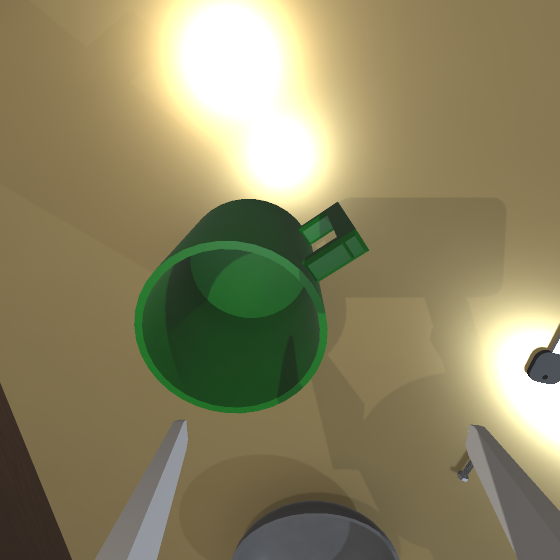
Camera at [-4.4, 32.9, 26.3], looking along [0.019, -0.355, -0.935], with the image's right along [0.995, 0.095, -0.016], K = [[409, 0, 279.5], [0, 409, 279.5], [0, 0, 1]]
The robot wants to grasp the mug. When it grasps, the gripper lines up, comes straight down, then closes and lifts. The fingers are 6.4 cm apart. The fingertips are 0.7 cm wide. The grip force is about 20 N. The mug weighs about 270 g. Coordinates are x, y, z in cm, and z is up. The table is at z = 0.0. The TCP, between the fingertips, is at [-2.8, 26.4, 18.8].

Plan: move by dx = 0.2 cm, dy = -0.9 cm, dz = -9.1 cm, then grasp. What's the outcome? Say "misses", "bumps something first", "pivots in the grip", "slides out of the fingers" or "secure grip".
secure grip

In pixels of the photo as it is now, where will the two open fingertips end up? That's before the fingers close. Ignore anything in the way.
[237, 303] and [381, 305]

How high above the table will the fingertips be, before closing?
9.7 cm

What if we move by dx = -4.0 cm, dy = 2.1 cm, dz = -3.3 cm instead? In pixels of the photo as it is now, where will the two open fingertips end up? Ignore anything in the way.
[74, 278] and [299, 281]

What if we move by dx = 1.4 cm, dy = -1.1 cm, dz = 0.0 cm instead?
[243, 471] and [512, 476]
